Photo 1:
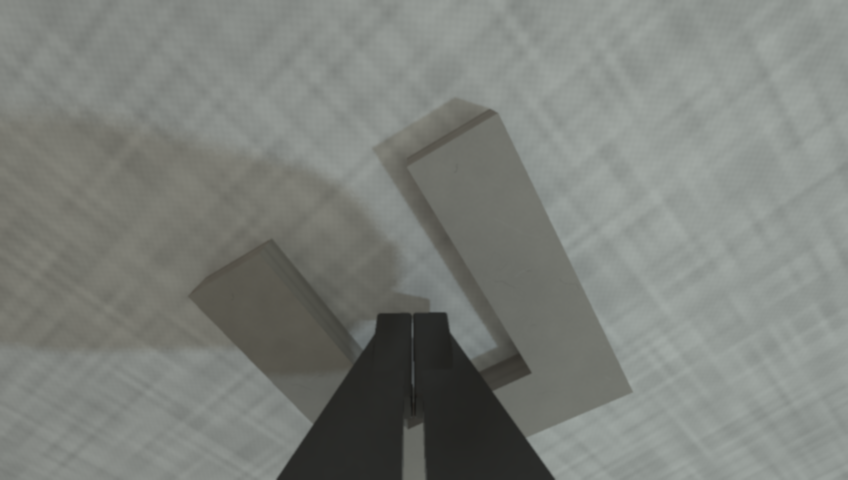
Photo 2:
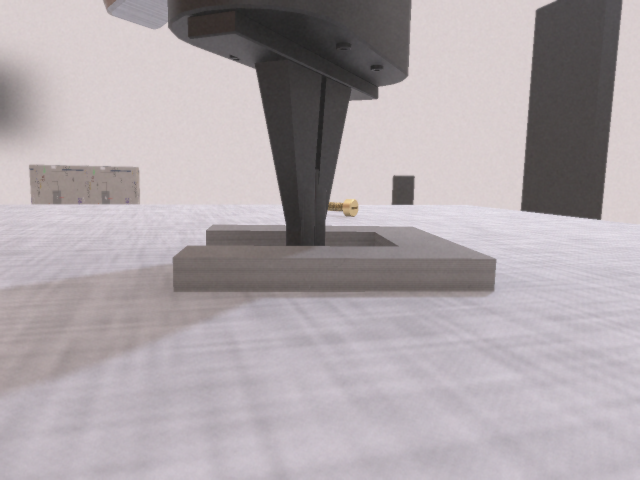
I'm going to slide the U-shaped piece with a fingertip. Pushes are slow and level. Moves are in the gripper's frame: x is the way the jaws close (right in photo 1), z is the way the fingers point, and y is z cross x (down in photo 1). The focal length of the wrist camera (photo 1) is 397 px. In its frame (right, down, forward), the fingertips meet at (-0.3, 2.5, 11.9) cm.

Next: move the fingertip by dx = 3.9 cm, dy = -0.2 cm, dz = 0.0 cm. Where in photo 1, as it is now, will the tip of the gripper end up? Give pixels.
(543, 313)

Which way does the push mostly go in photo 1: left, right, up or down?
right

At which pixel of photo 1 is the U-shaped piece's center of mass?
(439, 352)

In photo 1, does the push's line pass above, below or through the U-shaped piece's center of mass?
Above it

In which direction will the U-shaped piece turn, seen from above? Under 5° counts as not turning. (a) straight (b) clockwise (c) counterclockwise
b
